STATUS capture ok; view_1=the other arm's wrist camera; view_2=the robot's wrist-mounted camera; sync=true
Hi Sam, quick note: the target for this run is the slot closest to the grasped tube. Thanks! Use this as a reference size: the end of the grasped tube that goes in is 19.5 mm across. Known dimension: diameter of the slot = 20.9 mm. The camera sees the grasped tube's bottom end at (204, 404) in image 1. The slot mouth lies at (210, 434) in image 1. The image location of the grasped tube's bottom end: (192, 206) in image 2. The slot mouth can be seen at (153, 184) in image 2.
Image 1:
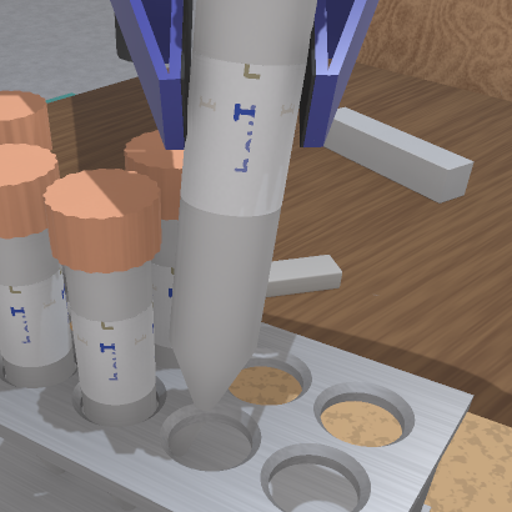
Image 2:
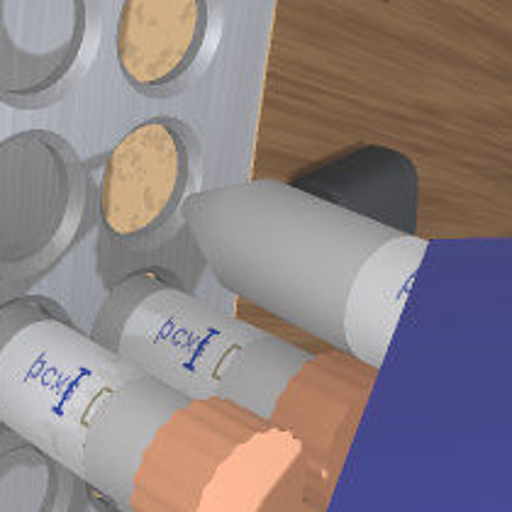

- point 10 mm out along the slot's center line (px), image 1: (211, 403)
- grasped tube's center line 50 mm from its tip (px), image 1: (232, 190)
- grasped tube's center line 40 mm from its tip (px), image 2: (351, 281)
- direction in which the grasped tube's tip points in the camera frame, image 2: [-0.79, -0.29, 0.54]
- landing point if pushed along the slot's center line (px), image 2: (156, 191)
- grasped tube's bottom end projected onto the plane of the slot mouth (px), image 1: (203, 434)

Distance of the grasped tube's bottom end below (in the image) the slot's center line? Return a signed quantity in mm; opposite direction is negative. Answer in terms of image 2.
1

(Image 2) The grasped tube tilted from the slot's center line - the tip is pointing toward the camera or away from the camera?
away

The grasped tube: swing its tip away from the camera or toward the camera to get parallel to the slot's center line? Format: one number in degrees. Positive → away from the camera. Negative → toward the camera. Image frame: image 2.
-7

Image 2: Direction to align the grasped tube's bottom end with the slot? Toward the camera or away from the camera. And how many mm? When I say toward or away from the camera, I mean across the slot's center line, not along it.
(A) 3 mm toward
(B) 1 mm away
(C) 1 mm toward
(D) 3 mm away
C

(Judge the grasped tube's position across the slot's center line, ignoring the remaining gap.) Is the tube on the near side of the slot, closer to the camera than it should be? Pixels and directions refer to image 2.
No

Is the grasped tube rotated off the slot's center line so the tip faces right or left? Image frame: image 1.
left
